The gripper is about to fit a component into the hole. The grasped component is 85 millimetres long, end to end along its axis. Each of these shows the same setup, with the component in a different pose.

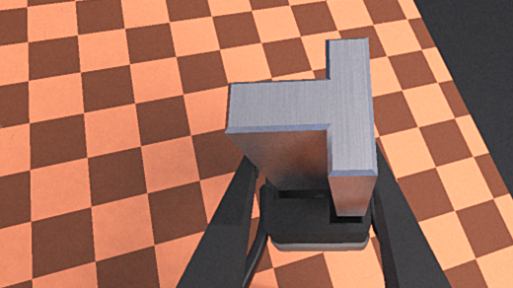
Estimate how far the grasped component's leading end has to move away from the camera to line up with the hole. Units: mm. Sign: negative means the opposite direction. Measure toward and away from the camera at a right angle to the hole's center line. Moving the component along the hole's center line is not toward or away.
+1.2
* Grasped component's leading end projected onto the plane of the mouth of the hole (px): [321, 181]
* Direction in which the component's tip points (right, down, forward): [0.08, 0.37, 0.93]
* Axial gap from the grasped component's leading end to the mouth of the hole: 11.3 mm

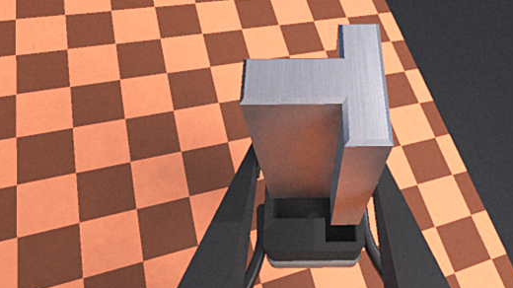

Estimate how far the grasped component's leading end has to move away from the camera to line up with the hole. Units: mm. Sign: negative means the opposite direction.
0.0
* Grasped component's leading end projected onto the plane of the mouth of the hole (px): [313, 200]
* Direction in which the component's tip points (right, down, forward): [0.00, 0.48, 0.88]
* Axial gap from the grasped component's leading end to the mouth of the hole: 27.8 mm

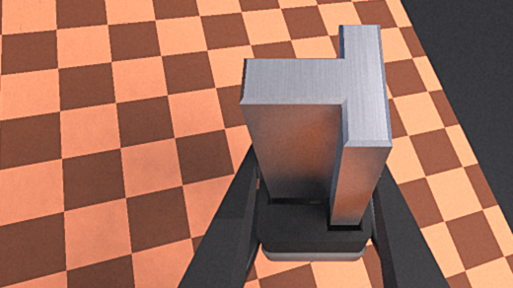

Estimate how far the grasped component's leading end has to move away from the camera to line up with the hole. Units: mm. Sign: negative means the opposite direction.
0.0
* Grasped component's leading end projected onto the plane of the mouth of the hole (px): [313, 184]
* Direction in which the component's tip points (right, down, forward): [0.00, 0.48, 0.88]
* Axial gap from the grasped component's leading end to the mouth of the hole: 2.6 mm

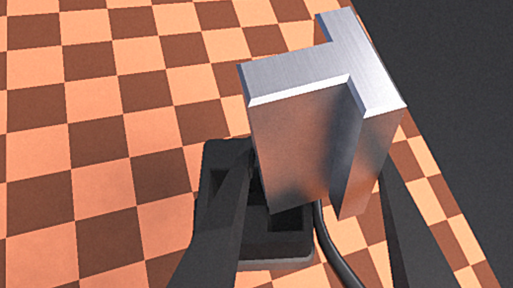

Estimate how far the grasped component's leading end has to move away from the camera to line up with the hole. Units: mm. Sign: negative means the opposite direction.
+4.1
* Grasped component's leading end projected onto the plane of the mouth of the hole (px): [307, 187]
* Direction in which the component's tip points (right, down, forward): [-0.03, 0.55, 0.84]
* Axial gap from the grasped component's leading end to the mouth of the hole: 0.2 mm

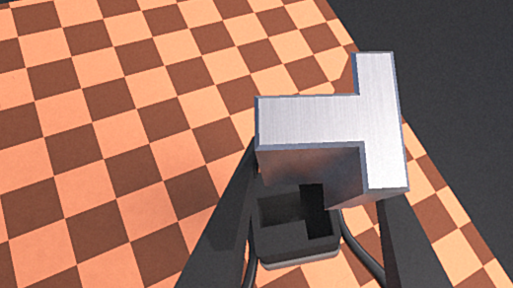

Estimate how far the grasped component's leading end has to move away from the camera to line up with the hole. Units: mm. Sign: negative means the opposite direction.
-0.2
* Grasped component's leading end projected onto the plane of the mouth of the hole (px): [307, 204]
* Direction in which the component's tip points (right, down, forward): [-0.09, 0.29, 0.95]
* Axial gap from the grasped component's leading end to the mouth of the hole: 60.0 mm

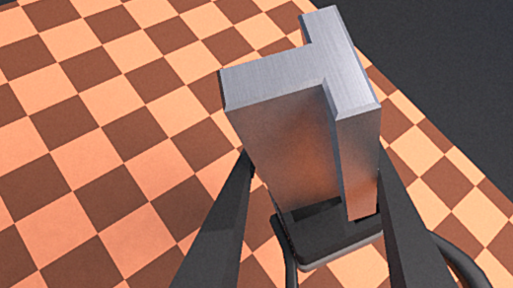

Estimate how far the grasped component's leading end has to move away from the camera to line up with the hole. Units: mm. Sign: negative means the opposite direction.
+4.7
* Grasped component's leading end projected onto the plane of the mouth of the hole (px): [319, 198]
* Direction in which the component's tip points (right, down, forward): [0.11, 0.53, 0.84]
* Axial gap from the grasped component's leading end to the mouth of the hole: 18.4 mm

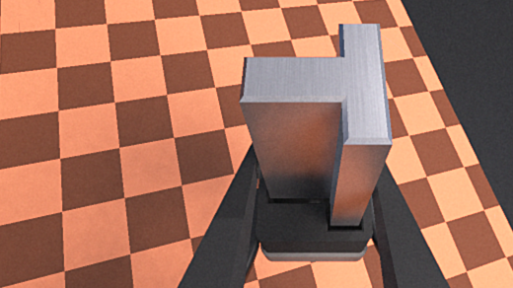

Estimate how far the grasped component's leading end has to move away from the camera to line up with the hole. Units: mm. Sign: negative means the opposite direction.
0.0
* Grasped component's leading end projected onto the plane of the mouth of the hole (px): [313, 183]
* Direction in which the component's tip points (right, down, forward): [0.00, 0.49, 0.87]
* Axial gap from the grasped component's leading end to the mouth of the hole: 0.2 mm

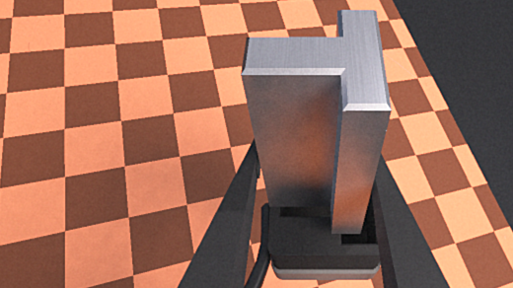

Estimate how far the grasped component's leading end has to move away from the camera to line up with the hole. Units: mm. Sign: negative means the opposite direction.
-0.9
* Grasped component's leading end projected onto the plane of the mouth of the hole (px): [313, 193]
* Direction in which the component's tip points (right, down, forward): [0.00, 0.61, 0.79]
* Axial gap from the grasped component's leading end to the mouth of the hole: 1.6 mm
